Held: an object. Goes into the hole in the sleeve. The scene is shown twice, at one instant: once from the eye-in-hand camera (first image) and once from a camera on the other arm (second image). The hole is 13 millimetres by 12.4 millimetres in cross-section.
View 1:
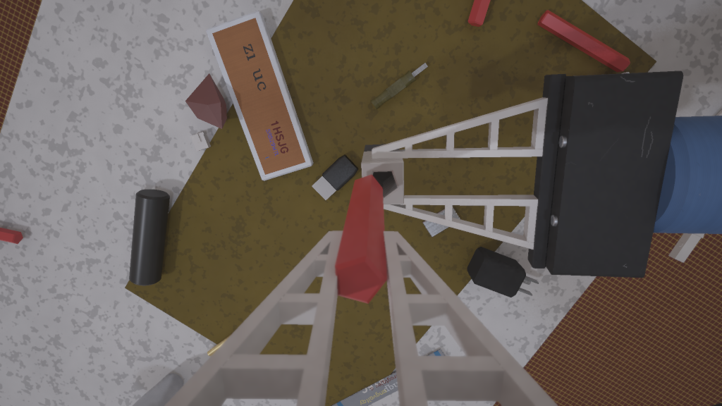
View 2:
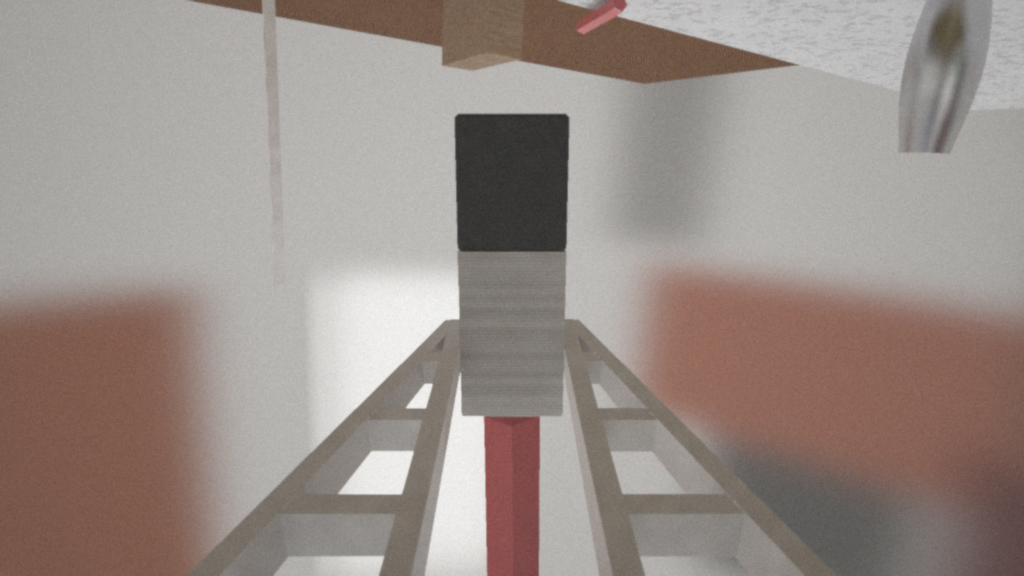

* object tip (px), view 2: [511, 408]
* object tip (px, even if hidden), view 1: [367, 187]
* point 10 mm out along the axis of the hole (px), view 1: [383, 189]
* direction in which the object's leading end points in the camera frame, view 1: [0.04, -0.30, 0.95]
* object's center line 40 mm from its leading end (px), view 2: [512, 561]
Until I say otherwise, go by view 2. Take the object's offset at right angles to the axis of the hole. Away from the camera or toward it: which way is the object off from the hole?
away
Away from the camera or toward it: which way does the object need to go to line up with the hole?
toward
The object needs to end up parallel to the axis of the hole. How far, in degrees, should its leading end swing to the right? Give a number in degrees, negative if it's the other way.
0
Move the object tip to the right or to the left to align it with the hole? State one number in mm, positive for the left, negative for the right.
0.0
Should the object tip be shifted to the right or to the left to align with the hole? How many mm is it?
0.0 mm
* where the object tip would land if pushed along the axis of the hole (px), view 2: [511, 383]
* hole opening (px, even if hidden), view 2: [511, 396]
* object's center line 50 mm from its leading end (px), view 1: [363, 230]
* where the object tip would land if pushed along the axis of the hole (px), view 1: [367, 184]
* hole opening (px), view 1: [383, 184]
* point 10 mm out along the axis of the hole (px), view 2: [511, 440]
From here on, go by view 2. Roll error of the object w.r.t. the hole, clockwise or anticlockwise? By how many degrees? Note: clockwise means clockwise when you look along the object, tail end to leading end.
anticlockwise, 18°
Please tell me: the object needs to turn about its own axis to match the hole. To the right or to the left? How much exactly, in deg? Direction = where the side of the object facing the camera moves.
right, 18°
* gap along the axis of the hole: 6.0 mm
